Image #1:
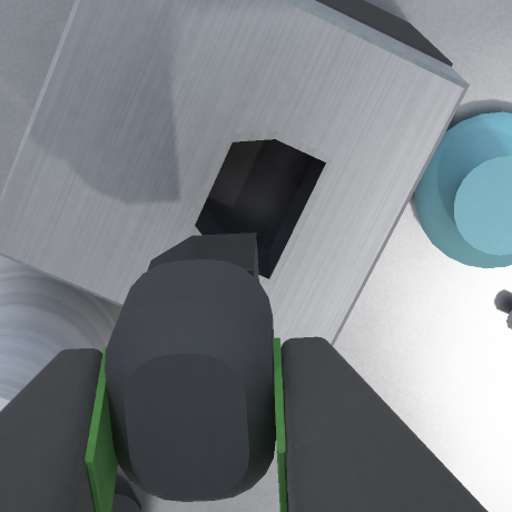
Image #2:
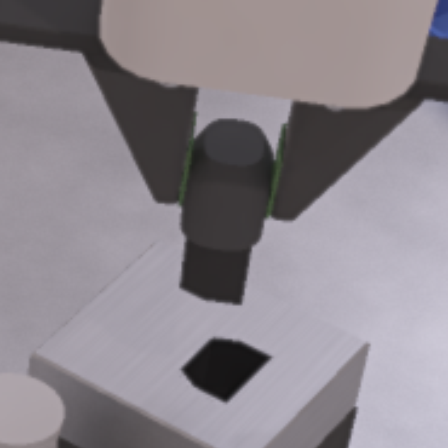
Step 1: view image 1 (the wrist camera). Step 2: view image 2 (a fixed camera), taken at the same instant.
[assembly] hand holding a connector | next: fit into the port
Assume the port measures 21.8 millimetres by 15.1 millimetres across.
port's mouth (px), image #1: (255, 203)
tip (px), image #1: (208, 308)
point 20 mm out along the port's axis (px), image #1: (254, 238)
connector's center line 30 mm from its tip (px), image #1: (192, 397)
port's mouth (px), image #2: (223, 366)
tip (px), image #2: (212, 273)
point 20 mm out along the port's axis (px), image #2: (235, 304)
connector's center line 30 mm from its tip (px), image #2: (229, 170)
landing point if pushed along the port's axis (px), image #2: (193, 378)
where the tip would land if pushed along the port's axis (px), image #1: (217, 239)

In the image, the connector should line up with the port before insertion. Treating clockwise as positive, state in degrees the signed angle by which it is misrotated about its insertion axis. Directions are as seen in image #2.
-28°

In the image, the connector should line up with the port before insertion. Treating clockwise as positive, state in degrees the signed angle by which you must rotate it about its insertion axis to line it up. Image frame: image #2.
+28°

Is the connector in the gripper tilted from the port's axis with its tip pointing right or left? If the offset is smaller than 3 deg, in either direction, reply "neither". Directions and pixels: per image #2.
neither

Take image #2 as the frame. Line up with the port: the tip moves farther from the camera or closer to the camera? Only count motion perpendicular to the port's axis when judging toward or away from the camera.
farther

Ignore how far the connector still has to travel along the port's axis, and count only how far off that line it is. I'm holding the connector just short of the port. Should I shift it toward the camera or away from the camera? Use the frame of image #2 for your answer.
I should shift it away from the camera.

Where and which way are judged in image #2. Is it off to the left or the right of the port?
left

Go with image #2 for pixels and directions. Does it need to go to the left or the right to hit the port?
right

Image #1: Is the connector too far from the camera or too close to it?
Too far from the camera, by 6.7 mm.

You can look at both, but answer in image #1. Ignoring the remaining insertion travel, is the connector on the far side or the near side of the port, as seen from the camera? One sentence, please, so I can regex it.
It is on the far side.

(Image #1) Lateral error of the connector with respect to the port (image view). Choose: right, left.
Left

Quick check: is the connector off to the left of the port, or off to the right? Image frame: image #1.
It's off to the left.
